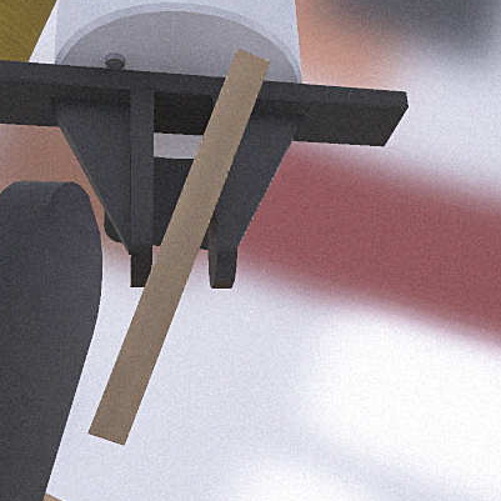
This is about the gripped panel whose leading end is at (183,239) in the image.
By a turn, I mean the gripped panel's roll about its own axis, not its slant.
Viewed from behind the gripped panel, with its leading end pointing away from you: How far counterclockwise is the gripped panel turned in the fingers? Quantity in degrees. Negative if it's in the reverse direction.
20

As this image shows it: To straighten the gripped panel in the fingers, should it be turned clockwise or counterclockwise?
Counterclockwise

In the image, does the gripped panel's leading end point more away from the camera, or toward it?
Toward

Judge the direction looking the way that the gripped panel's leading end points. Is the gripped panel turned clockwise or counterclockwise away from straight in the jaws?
Counterclockwise

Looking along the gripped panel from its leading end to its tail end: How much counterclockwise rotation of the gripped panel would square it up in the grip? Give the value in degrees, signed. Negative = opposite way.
20
